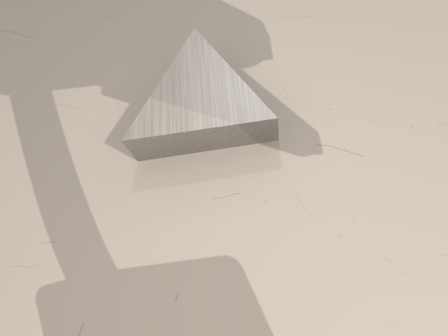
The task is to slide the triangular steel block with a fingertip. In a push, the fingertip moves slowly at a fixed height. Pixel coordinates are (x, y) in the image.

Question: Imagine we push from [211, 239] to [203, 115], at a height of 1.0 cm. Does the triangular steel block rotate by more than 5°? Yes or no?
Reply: No

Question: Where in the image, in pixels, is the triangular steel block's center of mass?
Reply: [202, 103]

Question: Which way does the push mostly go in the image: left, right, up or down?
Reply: up
